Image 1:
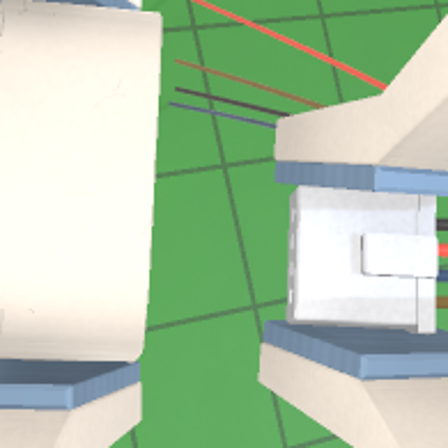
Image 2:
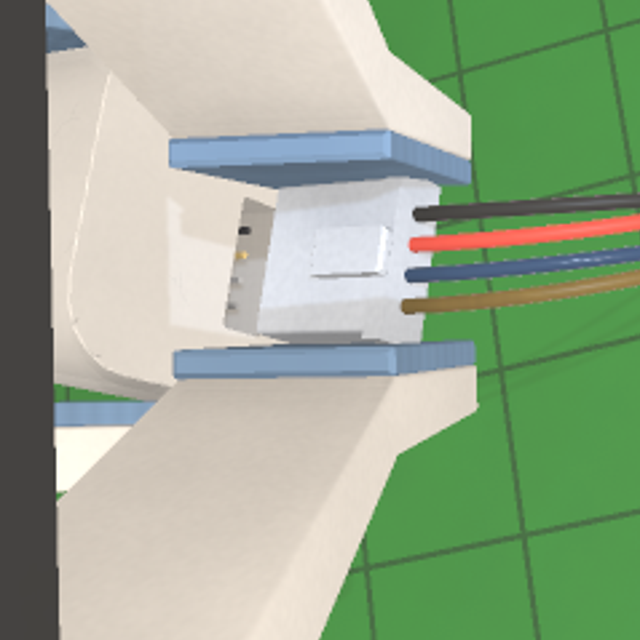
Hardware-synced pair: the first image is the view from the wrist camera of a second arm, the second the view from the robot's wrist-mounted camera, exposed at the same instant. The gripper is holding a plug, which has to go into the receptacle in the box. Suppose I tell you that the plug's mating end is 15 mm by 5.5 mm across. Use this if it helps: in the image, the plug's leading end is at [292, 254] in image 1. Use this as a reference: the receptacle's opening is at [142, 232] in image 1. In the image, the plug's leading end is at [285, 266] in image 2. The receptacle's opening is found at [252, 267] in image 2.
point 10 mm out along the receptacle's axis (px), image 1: [227, 237]
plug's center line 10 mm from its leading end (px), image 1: [379, 259]
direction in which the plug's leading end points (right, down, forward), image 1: [-0.98, -0.06, -0.20]
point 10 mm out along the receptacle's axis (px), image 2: [320, 264]
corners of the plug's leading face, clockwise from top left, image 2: [276, 186], [315, 203], [293, 345], [253, 333]
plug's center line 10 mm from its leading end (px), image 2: [364, 262]
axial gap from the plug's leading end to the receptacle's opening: 1.59 cm
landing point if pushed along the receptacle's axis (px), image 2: [170, 271]
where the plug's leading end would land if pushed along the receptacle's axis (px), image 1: [146, 246]

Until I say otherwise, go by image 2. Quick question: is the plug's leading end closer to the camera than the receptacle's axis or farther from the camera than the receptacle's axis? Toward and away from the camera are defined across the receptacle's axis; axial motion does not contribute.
closer

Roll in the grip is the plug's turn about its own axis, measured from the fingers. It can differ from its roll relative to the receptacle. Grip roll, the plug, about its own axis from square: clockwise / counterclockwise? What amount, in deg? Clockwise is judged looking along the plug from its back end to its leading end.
14 degrees clockwise

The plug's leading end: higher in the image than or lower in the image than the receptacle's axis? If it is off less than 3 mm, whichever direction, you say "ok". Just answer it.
ok

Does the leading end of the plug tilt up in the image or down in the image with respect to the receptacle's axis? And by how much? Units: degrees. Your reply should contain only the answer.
0 degrees

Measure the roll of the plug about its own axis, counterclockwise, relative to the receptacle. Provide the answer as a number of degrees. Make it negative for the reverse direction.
0

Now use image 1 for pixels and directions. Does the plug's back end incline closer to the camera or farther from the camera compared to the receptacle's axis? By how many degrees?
0 degrees
